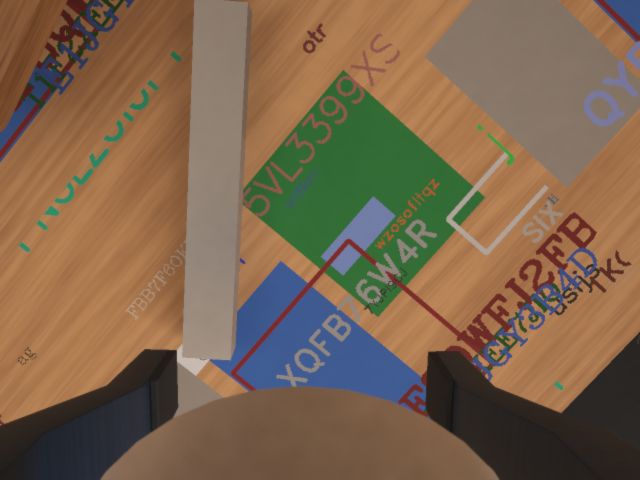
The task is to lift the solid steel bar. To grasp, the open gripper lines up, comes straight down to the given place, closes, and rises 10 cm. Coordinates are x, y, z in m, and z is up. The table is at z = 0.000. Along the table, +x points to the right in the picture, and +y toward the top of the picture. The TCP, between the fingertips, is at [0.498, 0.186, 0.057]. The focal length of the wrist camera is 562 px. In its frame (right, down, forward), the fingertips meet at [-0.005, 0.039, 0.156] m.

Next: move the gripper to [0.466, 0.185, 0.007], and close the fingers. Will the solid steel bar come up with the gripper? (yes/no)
yes
